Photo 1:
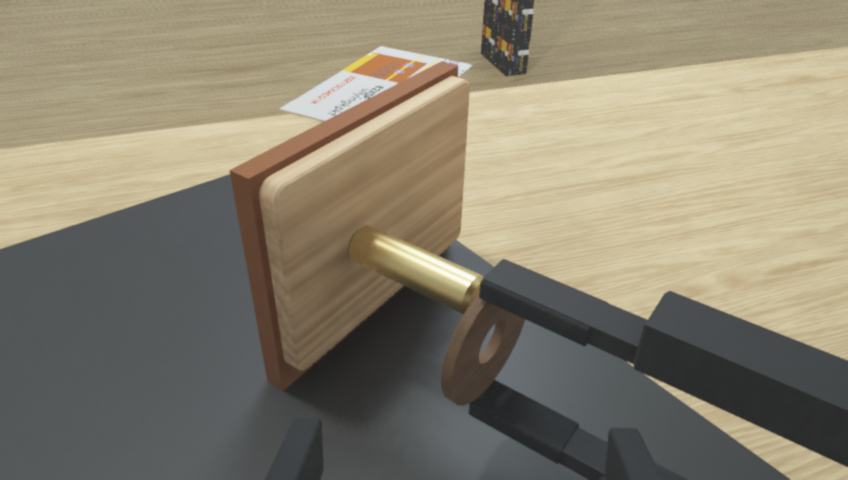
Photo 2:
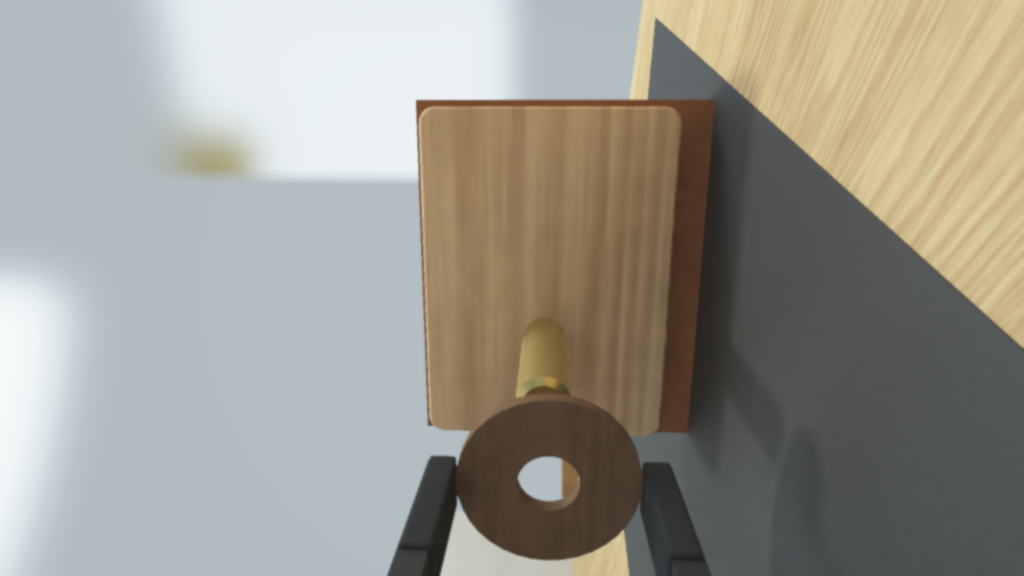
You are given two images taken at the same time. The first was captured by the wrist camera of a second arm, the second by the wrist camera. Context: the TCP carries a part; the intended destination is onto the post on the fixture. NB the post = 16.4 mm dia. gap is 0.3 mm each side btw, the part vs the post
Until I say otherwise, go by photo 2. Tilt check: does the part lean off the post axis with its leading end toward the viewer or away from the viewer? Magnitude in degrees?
Toward, 2 degrees
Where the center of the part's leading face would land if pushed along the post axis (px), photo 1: [455, 322]

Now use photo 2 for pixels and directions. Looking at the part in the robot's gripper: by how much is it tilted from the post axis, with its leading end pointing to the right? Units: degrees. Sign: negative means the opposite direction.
-1
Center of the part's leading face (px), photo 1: [482, 336]

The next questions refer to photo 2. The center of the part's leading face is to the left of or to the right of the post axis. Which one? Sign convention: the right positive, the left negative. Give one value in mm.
2
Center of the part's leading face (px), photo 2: [548, 474]
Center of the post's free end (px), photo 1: [477, 297]

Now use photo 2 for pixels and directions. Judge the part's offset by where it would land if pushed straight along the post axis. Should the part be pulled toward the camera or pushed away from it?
pulled
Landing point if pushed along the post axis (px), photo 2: [548, 453]
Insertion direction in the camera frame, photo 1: [-0.81, -0.35, 0.46]
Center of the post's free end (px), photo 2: [543, 405]
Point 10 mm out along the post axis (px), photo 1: [500, 307]
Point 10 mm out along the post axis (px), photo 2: [543, 421]

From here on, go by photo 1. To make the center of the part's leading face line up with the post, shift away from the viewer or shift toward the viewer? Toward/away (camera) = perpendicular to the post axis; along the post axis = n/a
Away
